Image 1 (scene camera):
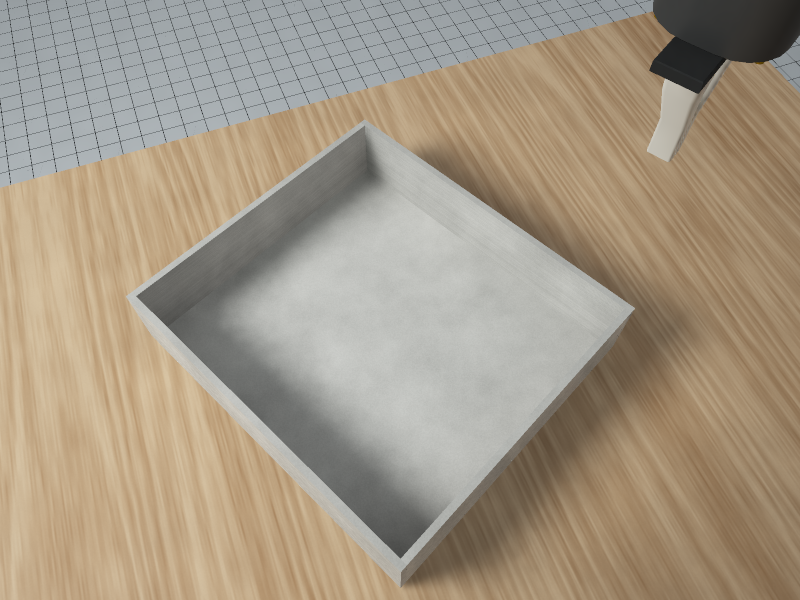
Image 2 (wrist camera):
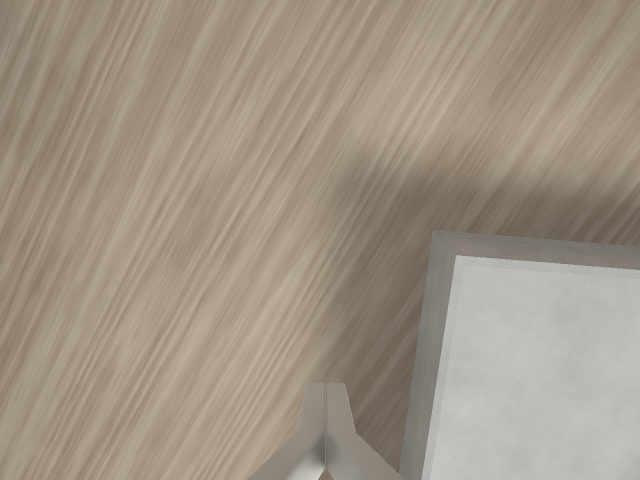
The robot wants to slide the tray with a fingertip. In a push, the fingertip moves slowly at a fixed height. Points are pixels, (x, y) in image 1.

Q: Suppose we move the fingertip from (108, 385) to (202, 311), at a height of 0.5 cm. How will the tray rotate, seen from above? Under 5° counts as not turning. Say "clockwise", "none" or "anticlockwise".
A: clockwise
